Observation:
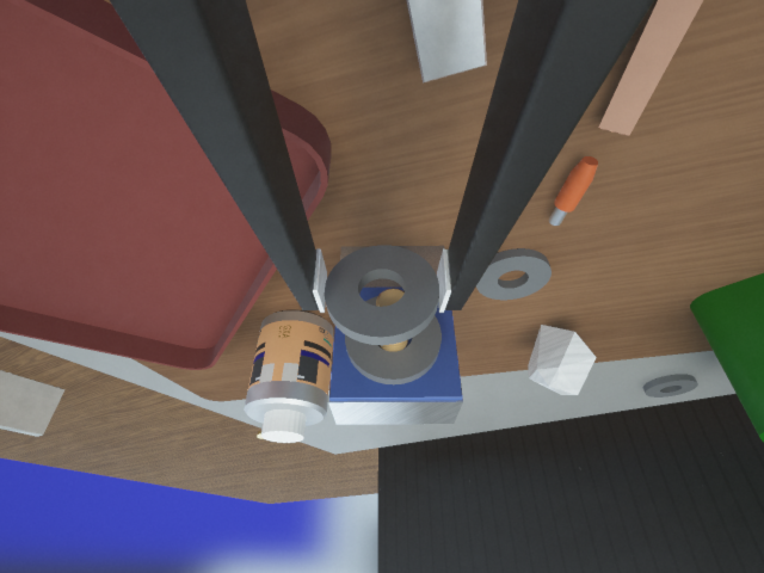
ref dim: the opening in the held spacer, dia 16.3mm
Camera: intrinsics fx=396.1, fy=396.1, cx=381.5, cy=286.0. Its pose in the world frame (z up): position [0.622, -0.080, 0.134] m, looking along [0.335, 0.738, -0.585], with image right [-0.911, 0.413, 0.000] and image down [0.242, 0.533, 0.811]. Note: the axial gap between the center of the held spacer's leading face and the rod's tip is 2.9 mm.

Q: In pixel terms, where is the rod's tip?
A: [393, 301]

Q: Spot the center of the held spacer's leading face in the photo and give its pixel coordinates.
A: [382, 296]

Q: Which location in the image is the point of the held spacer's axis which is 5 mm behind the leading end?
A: [381, 287]

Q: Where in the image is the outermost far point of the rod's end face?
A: [393, 289]

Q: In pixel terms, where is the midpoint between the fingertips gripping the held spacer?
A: [381, 292]

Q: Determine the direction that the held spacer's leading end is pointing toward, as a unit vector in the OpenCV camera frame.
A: [0.04, 0.61, 0.79]

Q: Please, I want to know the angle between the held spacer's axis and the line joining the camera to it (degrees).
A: 36

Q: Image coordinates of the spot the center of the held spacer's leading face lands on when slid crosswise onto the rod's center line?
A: [393, 296]

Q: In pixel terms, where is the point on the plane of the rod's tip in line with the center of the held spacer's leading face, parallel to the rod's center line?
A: [382, 301]

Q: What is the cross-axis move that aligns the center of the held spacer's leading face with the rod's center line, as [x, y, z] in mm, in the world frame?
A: [-3.6, 1.6, 0.1]

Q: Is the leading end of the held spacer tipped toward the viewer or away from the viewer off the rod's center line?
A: Toward

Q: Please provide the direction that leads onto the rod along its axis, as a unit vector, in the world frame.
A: [0.40, 0.92, 0.00]

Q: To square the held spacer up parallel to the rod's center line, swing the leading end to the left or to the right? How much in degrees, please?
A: 1° left

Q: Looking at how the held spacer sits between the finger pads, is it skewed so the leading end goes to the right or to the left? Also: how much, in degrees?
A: 2° right
